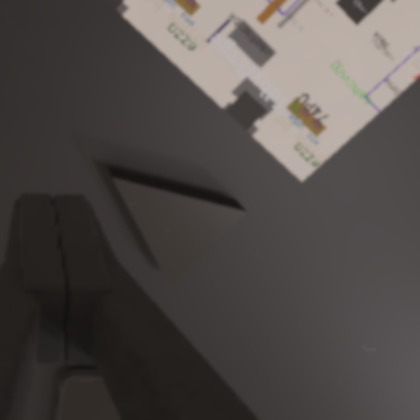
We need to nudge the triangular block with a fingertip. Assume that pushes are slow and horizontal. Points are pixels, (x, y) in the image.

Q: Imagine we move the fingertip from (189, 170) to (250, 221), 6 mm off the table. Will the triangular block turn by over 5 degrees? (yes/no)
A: yes
